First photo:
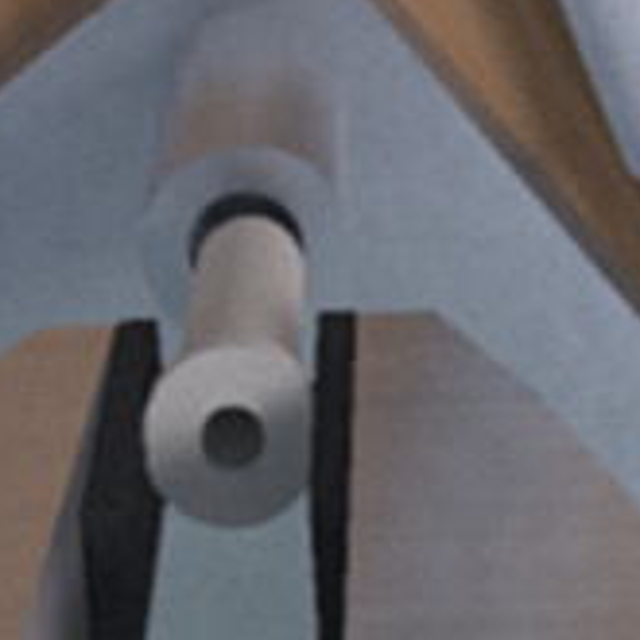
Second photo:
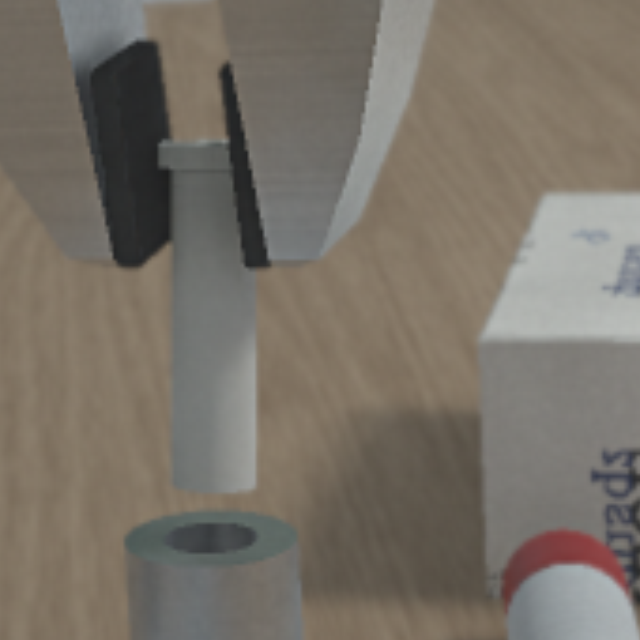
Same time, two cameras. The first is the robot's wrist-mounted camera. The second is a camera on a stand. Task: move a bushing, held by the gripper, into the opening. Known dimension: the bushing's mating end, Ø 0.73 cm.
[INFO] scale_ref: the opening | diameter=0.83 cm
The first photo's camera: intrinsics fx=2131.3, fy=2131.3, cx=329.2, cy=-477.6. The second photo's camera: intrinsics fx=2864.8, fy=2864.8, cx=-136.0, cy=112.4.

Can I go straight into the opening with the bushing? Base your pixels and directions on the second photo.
Not yet. Tilt the bushing's back end 3 degrees left and 8 degrees toward the camera, pivoting on its tip. Move the bushing 0.6 mm left. Then slide it straight in.
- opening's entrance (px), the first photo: [245, 247]
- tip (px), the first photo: [249, 270]
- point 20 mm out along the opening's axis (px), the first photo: [238, 391]
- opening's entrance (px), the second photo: [210, 537]
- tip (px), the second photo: [214, 485]
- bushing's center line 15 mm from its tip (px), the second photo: [214, 313]
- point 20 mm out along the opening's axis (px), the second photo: [198, 315]
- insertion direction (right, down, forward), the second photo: [0.07, 0.98, 0.18]
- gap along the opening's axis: 4.6 mm
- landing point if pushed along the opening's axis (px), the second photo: [217, 536]
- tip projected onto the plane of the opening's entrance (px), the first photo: [251, 241]
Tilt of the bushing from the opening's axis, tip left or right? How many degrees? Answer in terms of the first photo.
right, 1 degree
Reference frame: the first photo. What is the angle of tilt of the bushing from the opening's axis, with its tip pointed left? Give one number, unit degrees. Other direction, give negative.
-1
